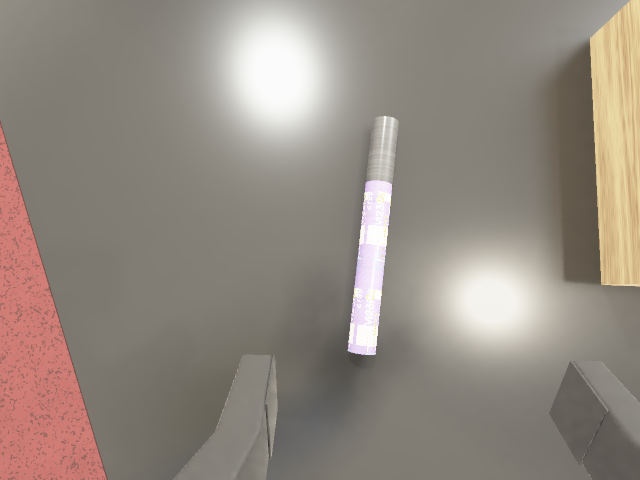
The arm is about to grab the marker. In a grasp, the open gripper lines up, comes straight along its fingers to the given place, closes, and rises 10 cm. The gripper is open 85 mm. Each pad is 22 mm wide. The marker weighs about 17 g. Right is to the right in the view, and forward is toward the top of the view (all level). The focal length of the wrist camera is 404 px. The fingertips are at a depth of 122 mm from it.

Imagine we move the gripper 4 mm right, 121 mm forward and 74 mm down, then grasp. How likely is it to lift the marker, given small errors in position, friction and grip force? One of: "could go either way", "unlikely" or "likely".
unlikely
